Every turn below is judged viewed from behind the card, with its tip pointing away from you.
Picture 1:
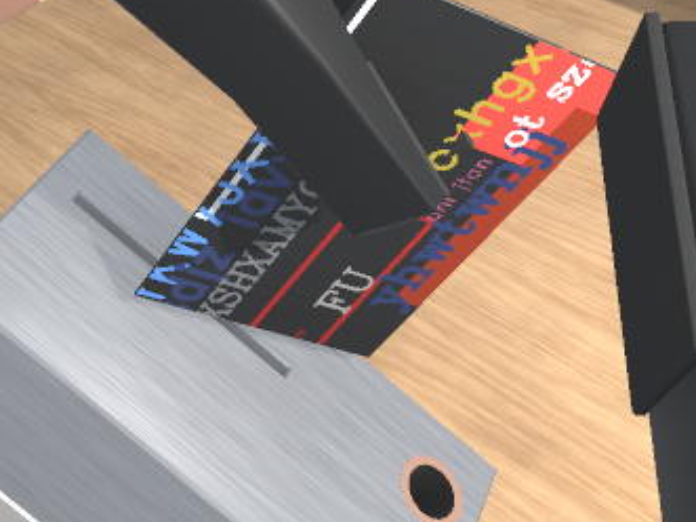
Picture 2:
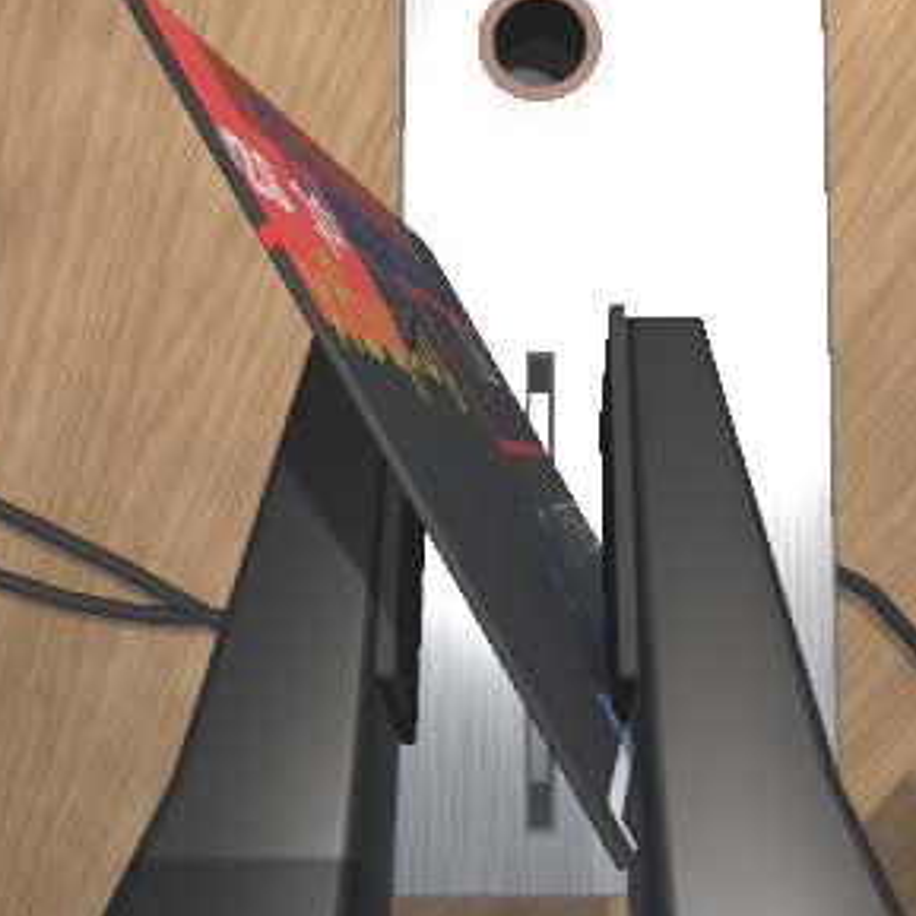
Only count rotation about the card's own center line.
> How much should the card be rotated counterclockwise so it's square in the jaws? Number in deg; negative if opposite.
-30.1
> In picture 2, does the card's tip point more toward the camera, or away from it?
away
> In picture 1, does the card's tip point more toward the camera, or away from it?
away
